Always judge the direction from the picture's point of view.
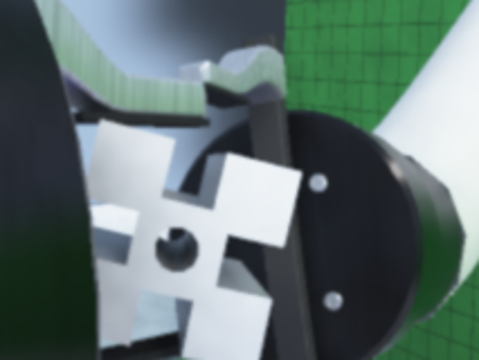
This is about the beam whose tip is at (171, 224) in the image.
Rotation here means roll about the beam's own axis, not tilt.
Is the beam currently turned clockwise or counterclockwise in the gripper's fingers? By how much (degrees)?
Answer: 14° clockwise
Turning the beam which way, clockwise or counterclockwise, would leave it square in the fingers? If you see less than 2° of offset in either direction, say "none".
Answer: Counterclockwise
